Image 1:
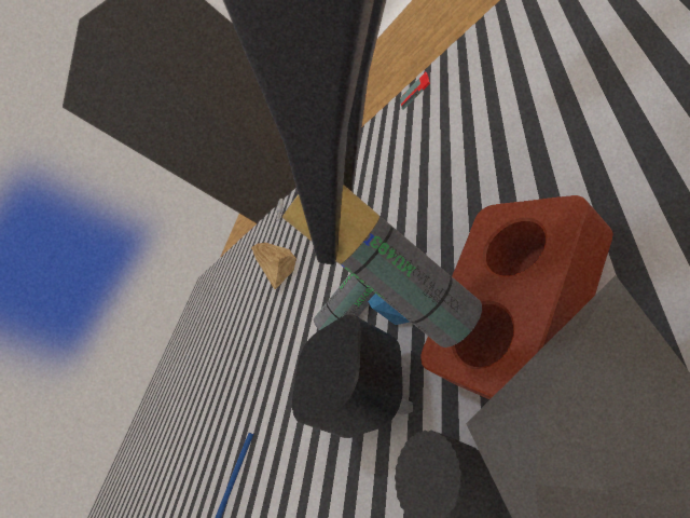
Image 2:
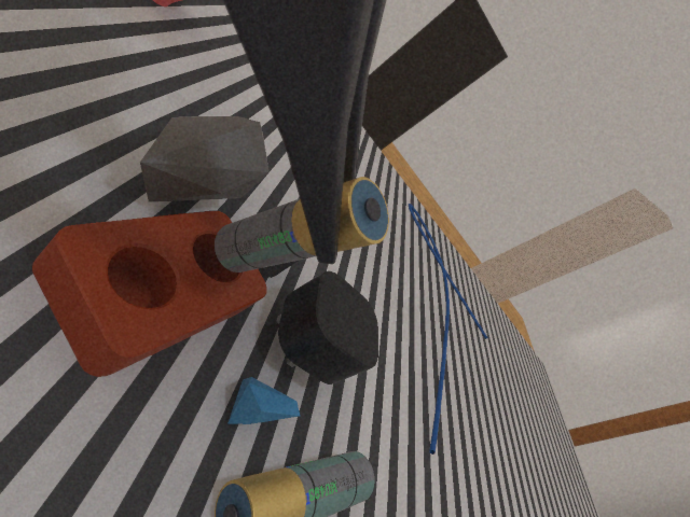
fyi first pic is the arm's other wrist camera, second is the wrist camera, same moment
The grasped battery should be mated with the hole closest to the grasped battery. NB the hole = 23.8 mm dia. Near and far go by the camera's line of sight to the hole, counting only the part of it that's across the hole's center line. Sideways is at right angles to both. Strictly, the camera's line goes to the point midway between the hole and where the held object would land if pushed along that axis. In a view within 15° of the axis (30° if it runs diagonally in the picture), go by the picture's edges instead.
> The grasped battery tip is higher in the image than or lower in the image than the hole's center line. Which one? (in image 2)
Lower
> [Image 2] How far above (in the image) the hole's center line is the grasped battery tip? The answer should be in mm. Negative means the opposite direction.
-2
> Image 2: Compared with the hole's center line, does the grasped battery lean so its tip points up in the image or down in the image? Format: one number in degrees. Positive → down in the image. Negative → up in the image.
-13
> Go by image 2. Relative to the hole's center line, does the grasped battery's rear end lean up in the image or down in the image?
Down
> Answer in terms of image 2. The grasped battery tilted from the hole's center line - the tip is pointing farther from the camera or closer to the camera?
Farther
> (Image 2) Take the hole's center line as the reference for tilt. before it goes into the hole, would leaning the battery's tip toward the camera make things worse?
no
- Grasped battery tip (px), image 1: [459, 322]
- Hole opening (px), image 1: [480, 333]
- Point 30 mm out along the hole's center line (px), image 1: [424, 297]
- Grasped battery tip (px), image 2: [236, 248]
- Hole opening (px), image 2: [219, 256]
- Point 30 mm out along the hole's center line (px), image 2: [265, 221]
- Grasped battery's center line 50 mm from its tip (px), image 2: [323, 223]
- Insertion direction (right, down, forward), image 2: [-0.76, 0.47, 0.46]
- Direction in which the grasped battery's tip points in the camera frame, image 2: [-0.77, 0.16, 0.62]
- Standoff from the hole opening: 10 mm
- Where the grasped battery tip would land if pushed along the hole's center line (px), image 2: [221, 259]
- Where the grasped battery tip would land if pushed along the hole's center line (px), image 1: [476, 334]
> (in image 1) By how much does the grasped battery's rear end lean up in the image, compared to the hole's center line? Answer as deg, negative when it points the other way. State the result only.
+7
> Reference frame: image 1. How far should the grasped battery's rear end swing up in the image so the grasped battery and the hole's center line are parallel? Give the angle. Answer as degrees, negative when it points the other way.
-7
